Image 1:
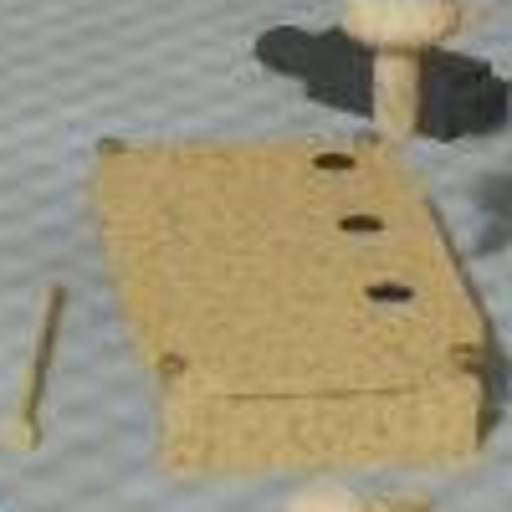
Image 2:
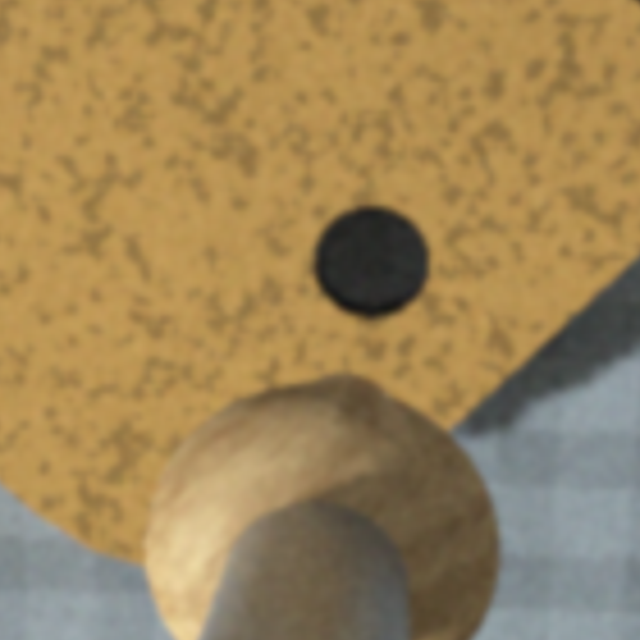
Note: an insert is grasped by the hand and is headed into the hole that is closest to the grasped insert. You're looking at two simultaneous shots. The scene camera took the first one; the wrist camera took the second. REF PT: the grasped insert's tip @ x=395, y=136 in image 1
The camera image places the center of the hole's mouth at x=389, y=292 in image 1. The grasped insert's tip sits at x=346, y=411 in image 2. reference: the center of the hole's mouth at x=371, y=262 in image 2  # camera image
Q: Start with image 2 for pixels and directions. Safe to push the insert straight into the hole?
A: Yes. It's lined up and straight, so push it straight in.
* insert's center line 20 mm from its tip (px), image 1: x=398, y=25
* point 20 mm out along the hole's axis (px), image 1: x=393, y=185
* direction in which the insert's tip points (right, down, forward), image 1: [-0.01, 0.93, 0.38]
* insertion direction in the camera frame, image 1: [-0.02, 0.92, 0.38]
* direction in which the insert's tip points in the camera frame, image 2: [0.12, -0.50, 0.86]
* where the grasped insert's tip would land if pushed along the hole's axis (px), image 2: x=371, y=262
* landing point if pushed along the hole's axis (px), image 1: x=389, y=292
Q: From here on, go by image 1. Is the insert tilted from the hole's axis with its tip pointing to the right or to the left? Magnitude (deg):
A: 0°
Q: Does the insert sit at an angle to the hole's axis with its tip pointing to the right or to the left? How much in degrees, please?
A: 0°
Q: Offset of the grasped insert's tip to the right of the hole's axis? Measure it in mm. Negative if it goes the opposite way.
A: 0.0
